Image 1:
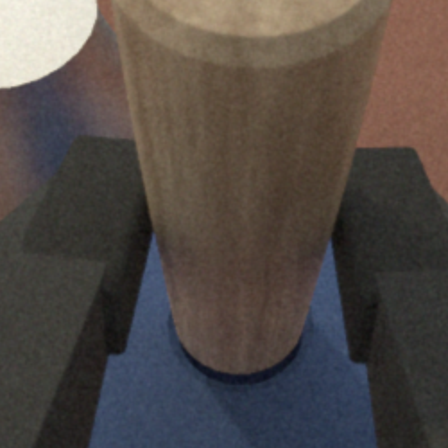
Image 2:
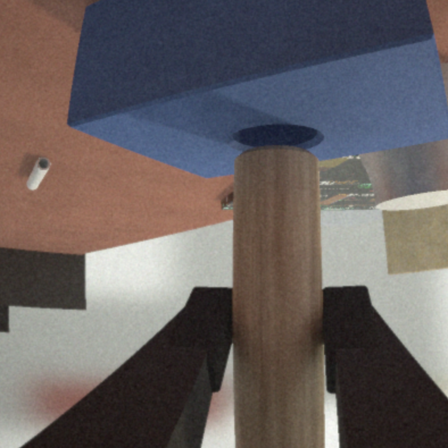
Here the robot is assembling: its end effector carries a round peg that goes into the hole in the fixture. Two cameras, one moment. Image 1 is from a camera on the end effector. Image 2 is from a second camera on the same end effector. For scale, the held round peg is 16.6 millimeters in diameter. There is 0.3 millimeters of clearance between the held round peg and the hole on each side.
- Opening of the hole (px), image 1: (240, 324)
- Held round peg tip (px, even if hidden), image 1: (239, 316)
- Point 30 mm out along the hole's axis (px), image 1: (231, 230)
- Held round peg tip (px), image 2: (276, 156)
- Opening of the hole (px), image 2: (275, 140)
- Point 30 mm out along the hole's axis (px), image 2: (283, 293)
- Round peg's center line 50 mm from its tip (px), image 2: (279, 412)
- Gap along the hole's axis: 3.3 mm
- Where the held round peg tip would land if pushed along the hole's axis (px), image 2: (275, 140)
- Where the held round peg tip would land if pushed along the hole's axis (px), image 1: (239, 324)

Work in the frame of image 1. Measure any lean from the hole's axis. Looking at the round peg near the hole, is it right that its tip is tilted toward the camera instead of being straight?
No

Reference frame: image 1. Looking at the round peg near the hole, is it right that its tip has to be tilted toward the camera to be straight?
Yes

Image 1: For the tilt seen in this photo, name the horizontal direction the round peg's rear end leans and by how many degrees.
Right, 2°

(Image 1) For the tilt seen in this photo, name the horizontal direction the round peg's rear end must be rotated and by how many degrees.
Left, 2°
